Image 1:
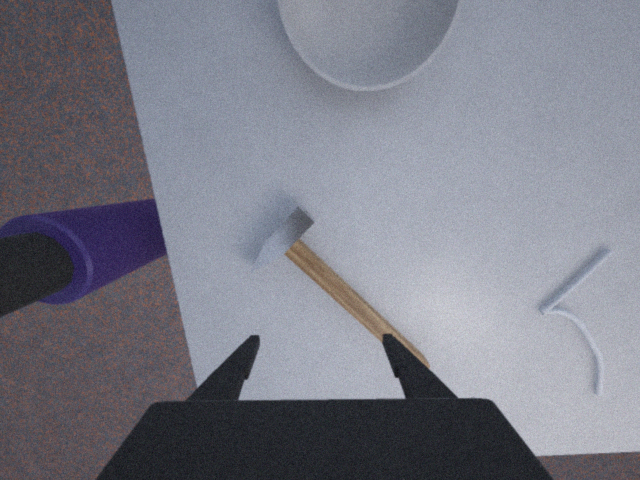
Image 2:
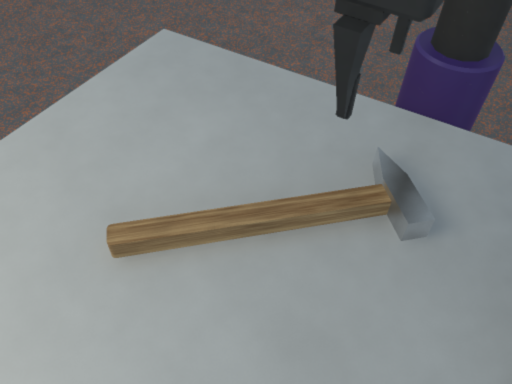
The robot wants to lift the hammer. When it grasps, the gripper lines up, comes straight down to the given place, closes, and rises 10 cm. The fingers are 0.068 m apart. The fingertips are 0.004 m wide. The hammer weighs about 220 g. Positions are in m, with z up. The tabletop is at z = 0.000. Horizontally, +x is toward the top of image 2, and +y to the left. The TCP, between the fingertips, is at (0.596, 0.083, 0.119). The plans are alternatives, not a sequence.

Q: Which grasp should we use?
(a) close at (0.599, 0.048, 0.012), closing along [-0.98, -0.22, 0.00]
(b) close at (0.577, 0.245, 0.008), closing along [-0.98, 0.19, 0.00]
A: (a)

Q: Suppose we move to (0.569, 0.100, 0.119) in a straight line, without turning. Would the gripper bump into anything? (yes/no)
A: no

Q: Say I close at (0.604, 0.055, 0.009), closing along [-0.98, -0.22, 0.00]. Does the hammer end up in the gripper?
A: Yes

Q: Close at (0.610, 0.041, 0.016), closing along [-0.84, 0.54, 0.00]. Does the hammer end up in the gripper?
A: Yes

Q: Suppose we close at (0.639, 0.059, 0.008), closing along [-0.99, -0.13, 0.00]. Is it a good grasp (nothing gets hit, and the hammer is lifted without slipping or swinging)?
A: No

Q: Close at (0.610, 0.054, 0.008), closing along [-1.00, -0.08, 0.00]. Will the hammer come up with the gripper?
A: Yes

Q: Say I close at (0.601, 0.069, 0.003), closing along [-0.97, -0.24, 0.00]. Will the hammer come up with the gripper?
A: Yes

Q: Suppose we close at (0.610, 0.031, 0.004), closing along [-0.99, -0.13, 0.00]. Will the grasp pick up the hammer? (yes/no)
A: no

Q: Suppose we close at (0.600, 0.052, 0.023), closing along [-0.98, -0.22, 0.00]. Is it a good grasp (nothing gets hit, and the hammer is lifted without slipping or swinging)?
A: No.
